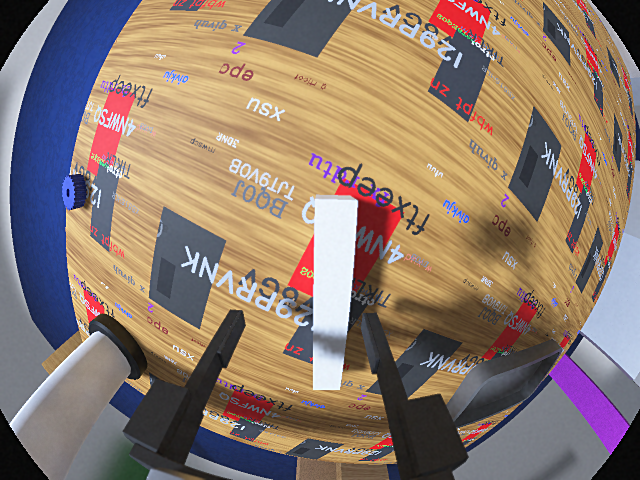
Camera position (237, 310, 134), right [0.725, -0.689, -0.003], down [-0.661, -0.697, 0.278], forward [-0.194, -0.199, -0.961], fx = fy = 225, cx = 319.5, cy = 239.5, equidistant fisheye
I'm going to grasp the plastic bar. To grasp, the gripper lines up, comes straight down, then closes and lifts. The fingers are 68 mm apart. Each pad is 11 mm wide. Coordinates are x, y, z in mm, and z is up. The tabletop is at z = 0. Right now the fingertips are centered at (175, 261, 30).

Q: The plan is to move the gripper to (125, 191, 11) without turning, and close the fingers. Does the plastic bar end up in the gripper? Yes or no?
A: No

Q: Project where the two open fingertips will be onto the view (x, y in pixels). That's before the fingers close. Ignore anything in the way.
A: (281, 384) and (361, 384)
